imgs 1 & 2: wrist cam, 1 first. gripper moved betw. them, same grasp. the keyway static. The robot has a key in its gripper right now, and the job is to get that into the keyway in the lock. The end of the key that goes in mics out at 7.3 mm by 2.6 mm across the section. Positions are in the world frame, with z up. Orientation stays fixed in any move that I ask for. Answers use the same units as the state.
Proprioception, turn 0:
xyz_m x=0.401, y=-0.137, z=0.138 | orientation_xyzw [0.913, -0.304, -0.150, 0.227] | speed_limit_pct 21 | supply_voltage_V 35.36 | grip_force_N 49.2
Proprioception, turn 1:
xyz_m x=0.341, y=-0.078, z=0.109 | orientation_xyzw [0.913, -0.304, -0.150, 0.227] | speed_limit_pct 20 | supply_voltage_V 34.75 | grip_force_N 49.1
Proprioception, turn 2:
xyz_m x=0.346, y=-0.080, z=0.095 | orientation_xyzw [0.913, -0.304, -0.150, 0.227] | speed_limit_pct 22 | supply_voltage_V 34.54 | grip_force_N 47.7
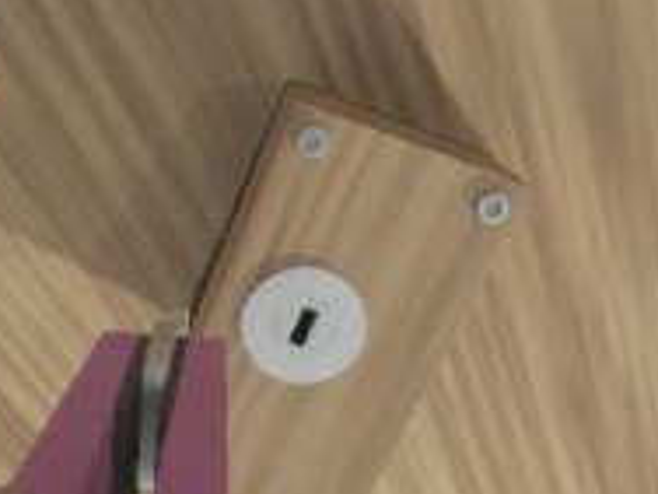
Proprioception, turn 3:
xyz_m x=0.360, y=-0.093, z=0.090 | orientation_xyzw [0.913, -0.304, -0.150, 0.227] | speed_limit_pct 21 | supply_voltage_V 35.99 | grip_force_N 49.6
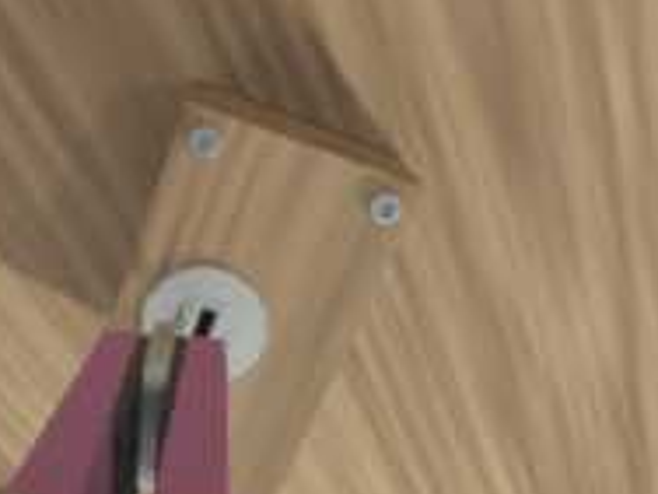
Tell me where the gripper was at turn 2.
x=0.346, y=-0.080, z=0.095
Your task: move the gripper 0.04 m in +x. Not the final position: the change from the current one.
x=0.040, y=0.000, z=0.000
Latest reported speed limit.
21%
